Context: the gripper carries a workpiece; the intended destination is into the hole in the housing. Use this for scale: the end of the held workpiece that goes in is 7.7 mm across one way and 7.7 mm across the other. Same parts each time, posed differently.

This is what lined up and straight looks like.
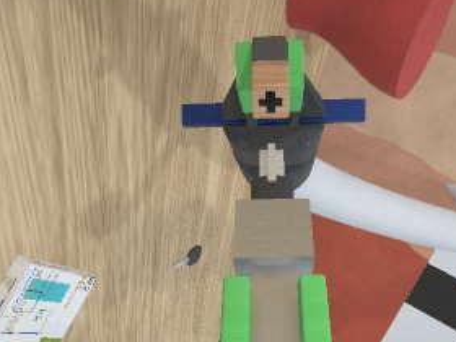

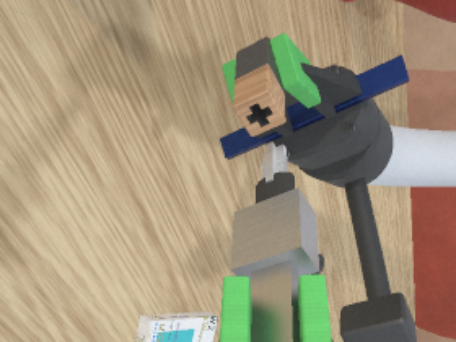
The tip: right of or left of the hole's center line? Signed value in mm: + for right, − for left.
5
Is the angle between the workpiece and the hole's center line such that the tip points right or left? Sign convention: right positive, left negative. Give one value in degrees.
1
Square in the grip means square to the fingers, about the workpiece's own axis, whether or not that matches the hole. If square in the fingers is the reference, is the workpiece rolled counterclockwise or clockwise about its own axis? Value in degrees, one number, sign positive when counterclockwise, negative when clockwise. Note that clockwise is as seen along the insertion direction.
27
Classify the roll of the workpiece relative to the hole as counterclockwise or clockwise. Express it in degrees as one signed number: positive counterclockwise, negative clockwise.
1
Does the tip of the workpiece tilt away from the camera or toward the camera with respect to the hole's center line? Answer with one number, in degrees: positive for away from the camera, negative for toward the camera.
0
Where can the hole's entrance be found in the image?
(259, 115)

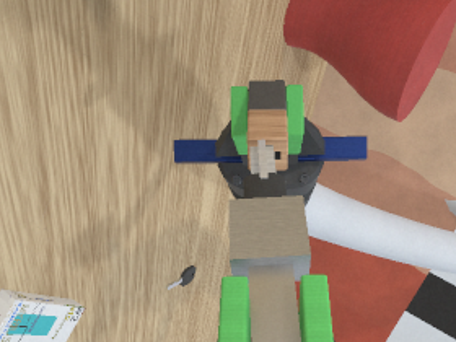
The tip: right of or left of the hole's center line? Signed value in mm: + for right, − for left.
-2
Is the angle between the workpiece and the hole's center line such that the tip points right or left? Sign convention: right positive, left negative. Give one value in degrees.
-3
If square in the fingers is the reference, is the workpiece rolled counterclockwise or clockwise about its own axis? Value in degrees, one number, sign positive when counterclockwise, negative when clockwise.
0
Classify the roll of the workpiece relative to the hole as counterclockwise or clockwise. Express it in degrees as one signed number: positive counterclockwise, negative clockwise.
1
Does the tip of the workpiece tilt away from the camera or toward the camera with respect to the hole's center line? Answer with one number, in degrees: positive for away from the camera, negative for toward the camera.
-2
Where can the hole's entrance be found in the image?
(267, 155)

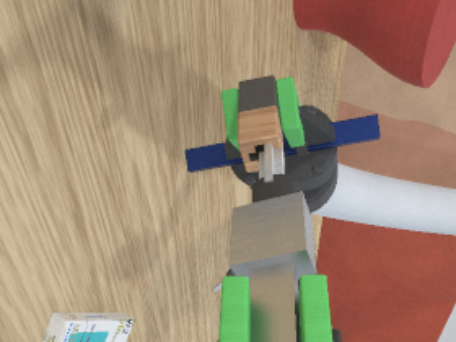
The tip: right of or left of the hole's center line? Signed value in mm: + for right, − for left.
3
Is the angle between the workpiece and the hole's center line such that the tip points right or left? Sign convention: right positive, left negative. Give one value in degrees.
1
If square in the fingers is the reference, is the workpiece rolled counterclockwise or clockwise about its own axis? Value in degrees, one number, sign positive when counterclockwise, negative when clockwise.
17
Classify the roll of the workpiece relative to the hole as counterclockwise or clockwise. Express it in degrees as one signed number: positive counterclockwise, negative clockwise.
7
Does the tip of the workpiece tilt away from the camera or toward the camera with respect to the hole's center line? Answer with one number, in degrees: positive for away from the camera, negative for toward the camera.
1
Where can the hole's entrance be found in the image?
(261, 155)

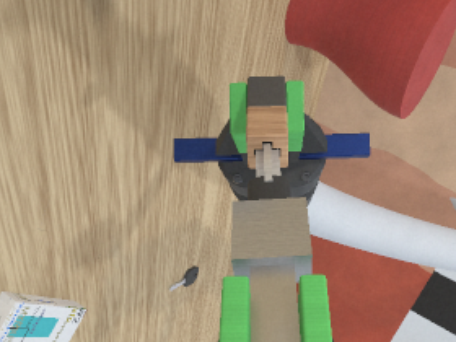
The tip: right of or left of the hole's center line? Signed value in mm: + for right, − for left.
0
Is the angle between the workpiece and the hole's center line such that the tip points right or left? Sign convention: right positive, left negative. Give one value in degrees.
-1
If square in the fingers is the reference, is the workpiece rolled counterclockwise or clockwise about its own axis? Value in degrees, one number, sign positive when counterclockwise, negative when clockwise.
2
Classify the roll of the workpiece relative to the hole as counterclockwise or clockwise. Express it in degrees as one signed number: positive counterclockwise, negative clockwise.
2
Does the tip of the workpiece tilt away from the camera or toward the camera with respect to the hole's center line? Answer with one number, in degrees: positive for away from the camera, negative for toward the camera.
0
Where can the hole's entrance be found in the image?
(267, 152)

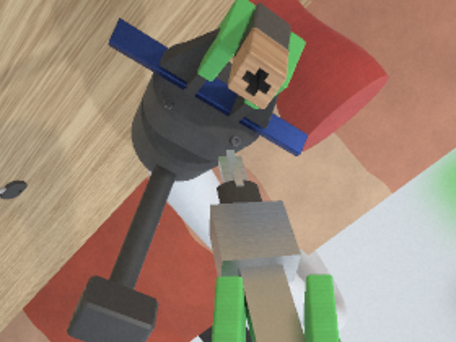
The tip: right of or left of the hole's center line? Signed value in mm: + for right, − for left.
-4
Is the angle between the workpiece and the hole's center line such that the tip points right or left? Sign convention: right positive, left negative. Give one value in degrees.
-16
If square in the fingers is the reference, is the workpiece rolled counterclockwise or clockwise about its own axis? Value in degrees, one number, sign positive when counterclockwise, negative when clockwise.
-9
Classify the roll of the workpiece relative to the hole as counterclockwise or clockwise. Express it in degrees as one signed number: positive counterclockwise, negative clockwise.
26
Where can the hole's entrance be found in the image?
(256, 82)
